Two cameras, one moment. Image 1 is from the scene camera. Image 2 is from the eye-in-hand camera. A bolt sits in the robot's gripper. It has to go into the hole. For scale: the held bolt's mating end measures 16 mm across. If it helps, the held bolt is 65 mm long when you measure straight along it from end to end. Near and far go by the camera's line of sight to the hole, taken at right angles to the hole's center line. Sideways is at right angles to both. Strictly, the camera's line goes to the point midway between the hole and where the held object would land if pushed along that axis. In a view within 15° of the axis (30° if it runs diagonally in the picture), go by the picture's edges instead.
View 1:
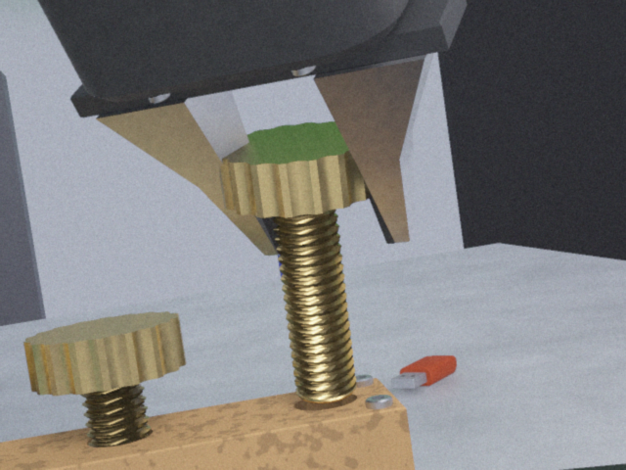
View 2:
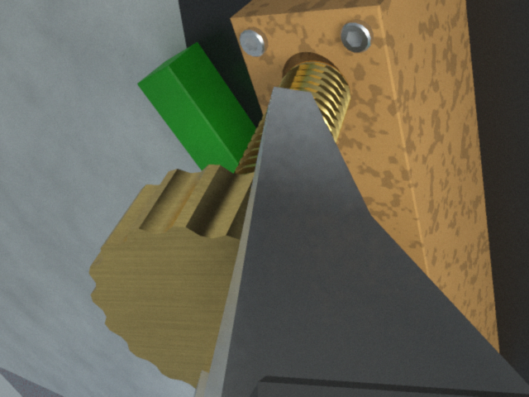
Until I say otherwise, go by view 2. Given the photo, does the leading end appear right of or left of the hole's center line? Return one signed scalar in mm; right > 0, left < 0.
+1
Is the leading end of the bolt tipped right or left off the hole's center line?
Left
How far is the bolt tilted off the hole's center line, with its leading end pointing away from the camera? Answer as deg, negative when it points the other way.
+11
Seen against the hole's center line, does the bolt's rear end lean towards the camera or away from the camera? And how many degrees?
11° towards
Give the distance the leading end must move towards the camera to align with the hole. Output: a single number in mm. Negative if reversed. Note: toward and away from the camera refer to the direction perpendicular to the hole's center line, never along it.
-2
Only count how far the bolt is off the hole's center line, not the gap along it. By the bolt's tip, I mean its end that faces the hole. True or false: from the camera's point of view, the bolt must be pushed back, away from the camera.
True
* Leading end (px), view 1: [326, 389]
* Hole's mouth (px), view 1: [325, 401]
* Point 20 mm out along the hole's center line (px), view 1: [314, 325]
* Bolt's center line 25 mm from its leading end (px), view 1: [315, 299]
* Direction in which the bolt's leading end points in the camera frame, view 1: [0.11, 0.94, 0.32]
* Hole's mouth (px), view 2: [313, 85]
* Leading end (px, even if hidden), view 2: [316, 91]
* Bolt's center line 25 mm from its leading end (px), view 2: [287, 158]
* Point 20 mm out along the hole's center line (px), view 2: [270, 134]
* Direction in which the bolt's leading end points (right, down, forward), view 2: [0.28, -0.64, 0.72]
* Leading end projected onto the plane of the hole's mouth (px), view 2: [323, 83]
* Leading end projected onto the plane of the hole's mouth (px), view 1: [328, 403]
